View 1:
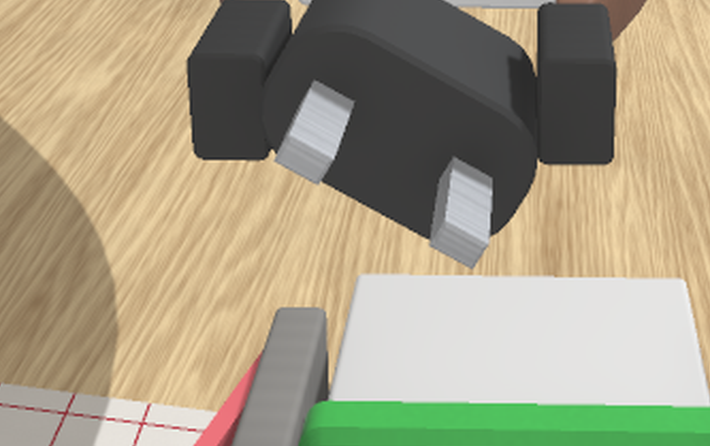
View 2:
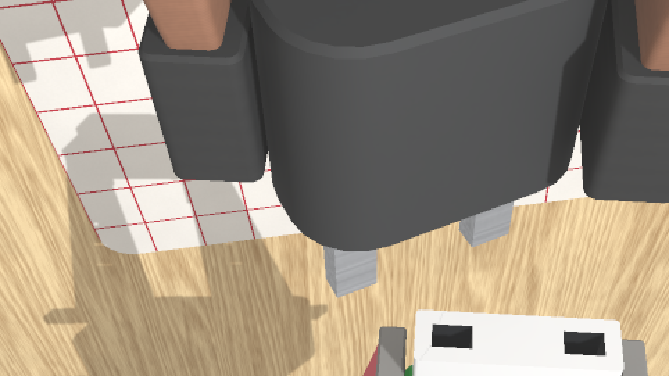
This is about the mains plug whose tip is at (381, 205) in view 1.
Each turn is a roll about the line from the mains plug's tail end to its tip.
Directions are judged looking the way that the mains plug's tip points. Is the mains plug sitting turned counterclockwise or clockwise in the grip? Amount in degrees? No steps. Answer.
counterclockwise, 30°

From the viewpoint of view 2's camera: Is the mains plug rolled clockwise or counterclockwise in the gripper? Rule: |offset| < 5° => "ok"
counterclockwise

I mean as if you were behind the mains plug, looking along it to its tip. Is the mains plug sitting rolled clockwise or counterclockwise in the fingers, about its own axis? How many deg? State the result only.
counterclockwise, 30°

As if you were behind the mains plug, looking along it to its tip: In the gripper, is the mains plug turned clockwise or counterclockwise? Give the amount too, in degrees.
counterclockwise, 30°
